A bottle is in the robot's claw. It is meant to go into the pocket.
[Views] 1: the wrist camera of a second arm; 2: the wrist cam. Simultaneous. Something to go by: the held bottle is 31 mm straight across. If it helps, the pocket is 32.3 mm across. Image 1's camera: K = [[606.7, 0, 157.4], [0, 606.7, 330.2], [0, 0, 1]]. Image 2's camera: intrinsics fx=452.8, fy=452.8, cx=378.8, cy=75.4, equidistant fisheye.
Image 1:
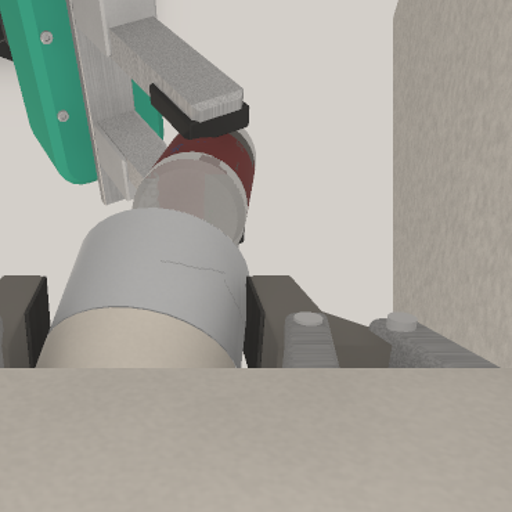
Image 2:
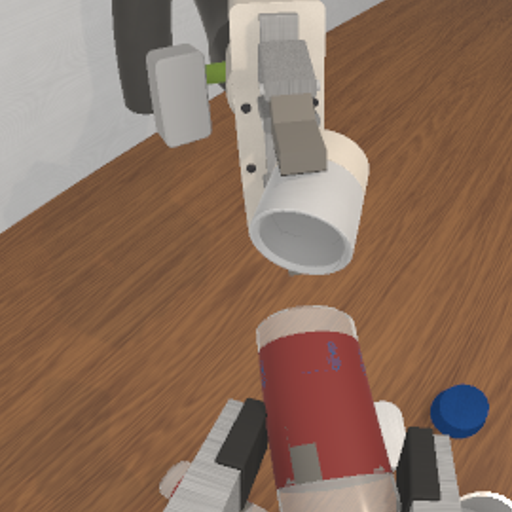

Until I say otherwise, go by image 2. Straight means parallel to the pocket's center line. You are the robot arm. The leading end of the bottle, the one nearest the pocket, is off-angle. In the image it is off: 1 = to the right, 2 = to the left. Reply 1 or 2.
2
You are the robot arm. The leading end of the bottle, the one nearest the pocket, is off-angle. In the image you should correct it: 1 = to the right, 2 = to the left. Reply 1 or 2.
1
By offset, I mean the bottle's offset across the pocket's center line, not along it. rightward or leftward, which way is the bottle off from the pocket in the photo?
rightward
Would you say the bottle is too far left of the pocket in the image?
No
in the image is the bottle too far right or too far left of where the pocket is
too far right
